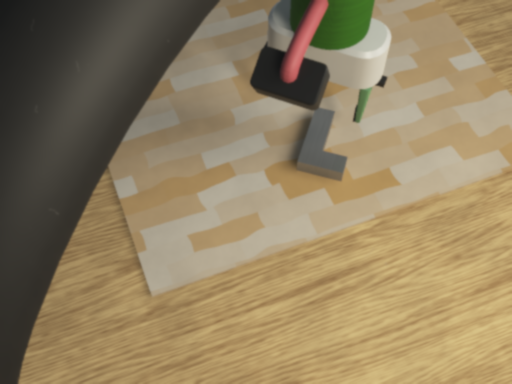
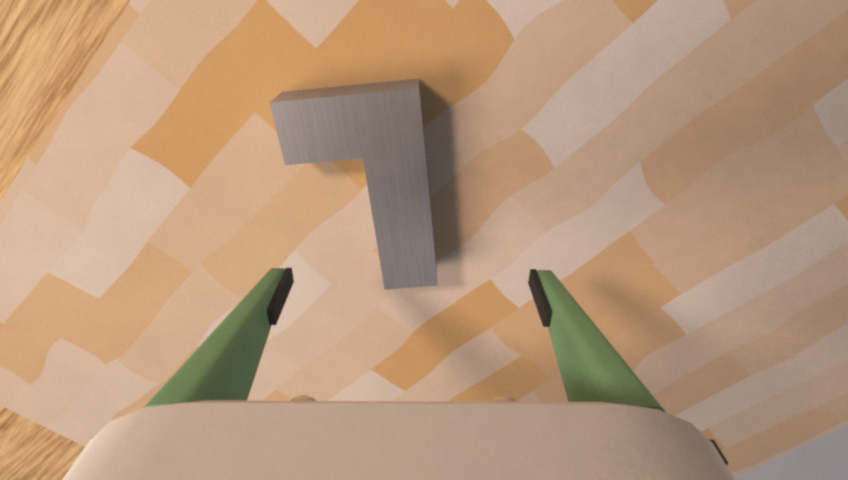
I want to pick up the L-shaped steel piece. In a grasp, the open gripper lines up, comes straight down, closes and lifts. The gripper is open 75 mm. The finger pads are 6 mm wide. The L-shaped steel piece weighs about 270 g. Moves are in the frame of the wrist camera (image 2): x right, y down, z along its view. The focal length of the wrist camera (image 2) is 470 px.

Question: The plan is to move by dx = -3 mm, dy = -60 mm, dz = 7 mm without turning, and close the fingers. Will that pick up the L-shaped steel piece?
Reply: No.

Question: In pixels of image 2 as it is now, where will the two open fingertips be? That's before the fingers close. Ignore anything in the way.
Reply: (289, 90) and (514, 93)

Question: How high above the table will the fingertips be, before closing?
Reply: 8 mm
